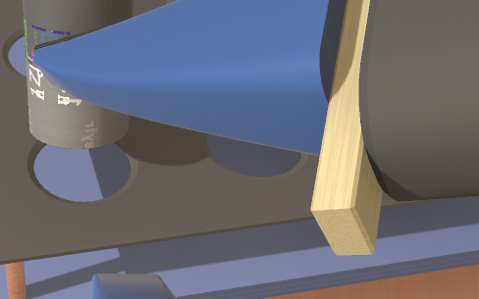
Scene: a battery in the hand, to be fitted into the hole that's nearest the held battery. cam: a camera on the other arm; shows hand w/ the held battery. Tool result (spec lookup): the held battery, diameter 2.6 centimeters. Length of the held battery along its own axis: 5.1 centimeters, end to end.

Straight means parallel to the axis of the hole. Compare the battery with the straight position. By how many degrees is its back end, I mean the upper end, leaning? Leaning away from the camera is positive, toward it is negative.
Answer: +16°
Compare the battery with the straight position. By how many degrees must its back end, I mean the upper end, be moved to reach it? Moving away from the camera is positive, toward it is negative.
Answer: -16°
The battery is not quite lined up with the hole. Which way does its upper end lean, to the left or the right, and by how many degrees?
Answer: To the left, 2°
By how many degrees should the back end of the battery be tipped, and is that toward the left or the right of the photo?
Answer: 2°, toward the right.
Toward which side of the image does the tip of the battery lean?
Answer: Right
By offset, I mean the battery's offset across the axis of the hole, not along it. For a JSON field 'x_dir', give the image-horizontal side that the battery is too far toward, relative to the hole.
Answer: left
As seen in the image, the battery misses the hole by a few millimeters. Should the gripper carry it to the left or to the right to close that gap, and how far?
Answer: To the right, 1.3 mm
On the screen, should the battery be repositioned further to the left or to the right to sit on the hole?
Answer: It should be repositioned further to the right.
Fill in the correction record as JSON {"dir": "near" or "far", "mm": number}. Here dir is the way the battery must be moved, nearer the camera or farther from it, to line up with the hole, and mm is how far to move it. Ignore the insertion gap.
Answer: {"dir": "near", "mm": 0.9}
